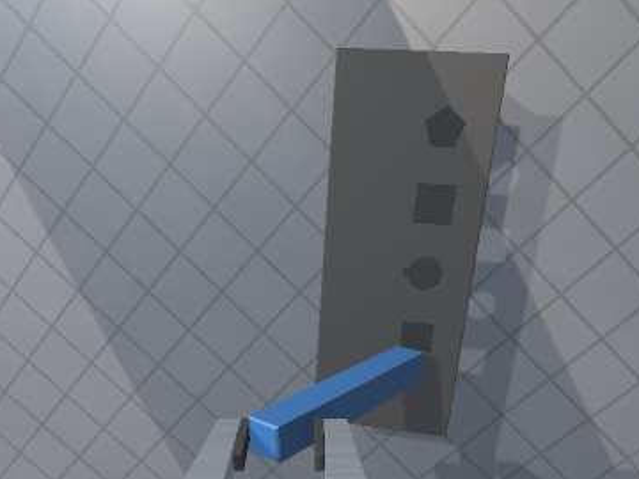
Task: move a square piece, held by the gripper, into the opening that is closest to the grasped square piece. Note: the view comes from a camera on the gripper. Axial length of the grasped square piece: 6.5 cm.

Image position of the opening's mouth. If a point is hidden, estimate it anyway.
[416, 337]

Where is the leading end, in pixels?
[410, 362]

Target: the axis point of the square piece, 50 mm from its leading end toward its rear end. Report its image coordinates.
[304, 418]

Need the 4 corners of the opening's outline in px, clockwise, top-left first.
[402, 320], [434, 324], [430, 354], [399, 351]

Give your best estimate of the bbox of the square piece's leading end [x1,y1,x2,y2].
[397, 347, 422, 378]

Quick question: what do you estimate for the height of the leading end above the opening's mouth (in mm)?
5.2 mm

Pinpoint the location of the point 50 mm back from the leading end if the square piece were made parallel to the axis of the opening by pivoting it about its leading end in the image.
[398, 432]

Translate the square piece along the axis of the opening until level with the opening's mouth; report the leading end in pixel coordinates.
[410, 357]

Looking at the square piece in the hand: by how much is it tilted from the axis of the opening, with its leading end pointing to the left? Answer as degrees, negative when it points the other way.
-28

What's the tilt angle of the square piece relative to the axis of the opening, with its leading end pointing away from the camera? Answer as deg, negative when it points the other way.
-4

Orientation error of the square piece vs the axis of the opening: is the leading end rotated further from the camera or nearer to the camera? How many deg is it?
Nearer, 4°

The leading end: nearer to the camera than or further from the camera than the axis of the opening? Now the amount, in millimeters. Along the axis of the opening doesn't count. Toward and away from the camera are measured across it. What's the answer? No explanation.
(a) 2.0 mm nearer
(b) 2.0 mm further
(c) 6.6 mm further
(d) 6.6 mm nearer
c

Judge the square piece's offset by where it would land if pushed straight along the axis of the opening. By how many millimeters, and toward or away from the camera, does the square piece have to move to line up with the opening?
6.6 mm toward the camera.

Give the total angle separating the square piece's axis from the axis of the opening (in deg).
28°
